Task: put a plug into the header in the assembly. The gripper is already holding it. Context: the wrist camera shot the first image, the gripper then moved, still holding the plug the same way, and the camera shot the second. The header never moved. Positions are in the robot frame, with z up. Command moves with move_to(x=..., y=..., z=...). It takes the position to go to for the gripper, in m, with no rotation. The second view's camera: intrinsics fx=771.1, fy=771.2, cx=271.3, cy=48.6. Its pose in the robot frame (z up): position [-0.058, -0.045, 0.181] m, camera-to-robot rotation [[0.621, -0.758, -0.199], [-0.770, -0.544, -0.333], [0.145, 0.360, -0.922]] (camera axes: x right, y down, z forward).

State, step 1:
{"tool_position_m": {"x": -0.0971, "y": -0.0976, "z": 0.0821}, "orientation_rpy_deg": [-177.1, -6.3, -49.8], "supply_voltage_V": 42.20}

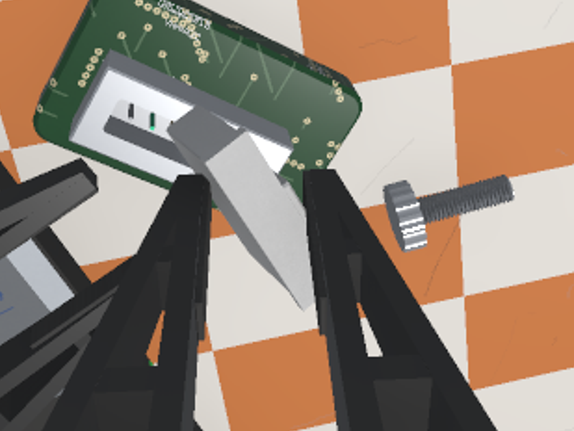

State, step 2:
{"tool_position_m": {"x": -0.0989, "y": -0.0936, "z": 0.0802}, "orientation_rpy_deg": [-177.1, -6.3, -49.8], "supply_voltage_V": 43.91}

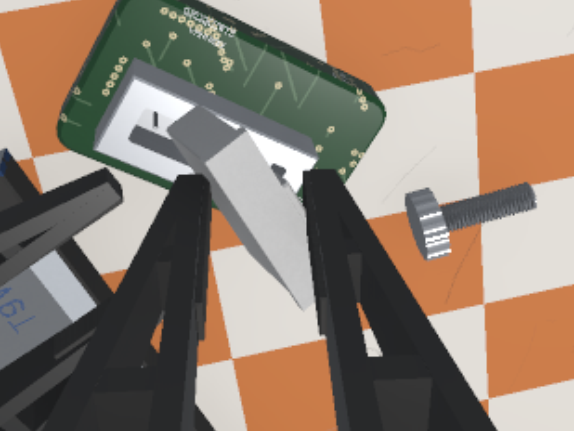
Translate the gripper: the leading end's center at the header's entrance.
move_to(x=-0.1011, y=-0.0930, z=0.0686)
